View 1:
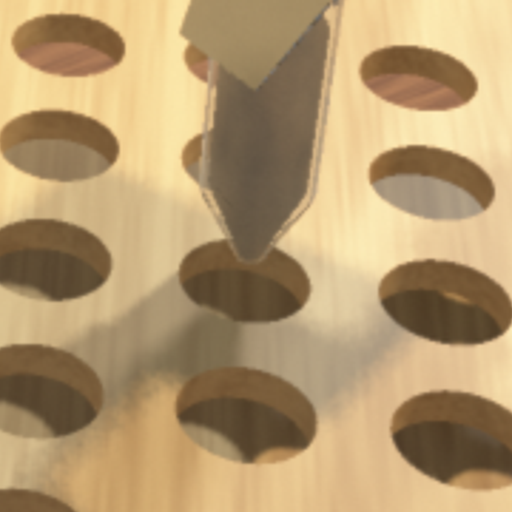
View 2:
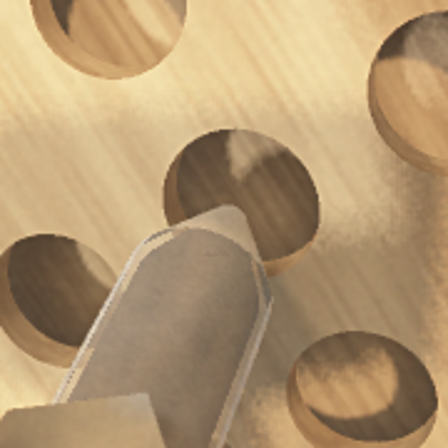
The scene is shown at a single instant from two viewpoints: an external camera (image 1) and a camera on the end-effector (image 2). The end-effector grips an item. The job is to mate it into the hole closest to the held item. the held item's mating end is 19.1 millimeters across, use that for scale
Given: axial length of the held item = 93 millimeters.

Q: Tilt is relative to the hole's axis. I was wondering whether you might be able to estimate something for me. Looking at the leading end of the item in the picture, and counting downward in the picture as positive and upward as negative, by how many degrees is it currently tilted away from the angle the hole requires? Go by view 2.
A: -10°

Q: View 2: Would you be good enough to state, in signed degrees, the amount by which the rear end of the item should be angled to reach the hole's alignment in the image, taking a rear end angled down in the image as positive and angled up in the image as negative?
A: -10°
